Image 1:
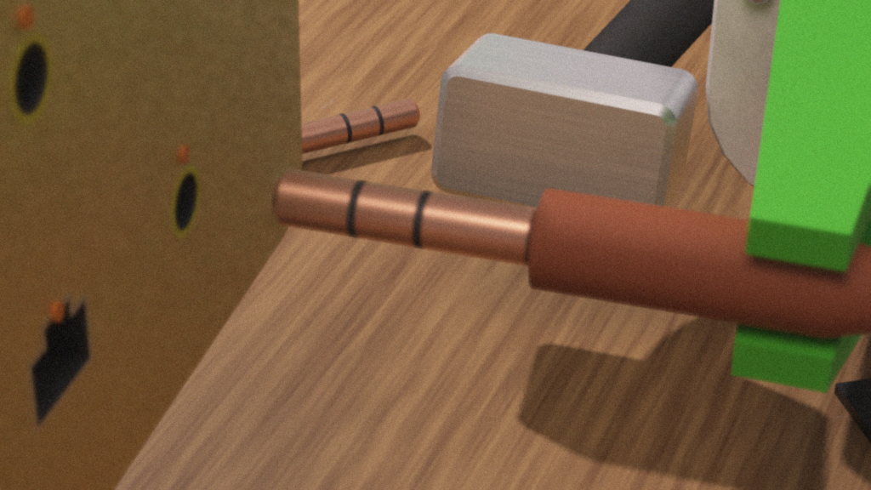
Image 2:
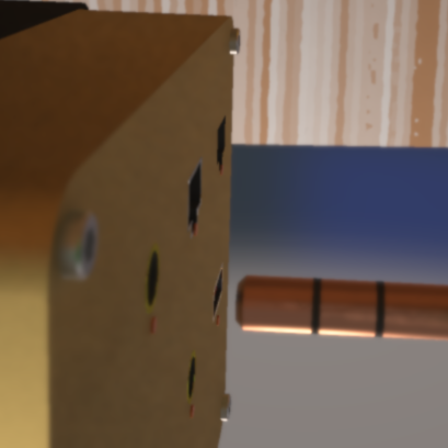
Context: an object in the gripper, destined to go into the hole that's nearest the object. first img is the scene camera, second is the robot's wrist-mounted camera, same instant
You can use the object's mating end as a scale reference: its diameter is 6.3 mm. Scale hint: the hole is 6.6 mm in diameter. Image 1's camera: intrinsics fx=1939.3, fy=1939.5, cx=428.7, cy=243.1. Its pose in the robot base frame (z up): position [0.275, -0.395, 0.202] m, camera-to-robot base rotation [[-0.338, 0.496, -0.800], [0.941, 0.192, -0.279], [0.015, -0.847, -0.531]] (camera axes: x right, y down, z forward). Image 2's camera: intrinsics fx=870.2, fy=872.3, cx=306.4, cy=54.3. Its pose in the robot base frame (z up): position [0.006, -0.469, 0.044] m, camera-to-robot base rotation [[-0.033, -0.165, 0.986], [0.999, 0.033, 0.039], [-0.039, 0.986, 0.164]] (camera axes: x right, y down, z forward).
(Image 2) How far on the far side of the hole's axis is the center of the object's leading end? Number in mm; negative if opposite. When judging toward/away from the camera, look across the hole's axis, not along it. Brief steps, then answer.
Image 2: tip at (237, 301), hole at (152, 278)
Image 1: tip at (278, 196), hole at (185, 201)
Let g be the gap along the axis, d the offset away from image 2's camera, and s the offset downward in image 2
s ≈ 2.2 mm
In image 2 it looks 10.3 mm out along the axis: 0.98 g + 0.18 d = 10.3
In image 1 it looks 10.0 mm out along the axis: 0.94 g - 0.34 d - 0.05 s = 10.0
Solving: g = 10.6 mm, d = -0.4 mm
Answer: -0.4
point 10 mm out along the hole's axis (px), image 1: (269, 215)
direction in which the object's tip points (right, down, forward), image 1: [-0.96, -0.16, 0.23]
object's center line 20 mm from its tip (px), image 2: (404, 310)
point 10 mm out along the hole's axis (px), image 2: (234, 282)
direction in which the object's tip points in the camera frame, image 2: [-1.00, -0.04, 0.03]
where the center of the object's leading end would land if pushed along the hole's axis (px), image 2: (149, 297)
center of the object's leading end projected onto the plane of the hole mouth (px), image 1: (190, 181)
